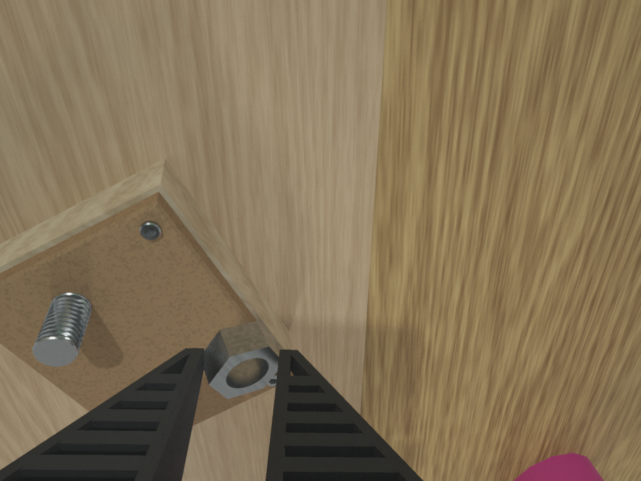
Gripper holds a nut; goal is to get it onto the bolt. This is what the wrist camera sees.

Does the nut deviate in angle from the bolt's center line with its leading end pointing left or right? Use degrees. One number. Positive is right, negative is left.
-16
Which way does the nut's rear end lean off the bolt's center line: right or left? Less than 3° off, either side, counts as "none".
Right
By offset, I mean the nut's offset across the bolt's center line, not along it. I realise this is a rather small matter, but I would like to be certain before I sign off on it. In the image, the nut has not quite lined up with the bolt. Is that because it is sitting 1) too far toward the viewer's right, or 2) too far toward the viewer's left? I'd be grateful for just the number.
1
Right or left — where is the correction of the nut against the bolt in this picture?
Left
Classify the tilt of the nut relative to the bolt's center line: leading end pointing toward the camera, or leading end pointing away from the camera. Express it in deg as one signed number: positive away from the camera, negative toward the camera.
-4
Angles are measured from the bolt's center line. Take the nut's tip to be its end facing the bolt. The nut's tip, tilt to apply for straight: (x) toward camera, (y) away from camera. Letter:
y
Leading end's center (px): [236, 346]
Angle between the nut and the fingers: 27°
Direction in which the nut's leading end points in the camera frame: [-0.43, -0.60, 0.68]
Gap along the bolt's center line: 3.6 mm
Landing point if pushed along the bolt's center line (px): [236, 336]
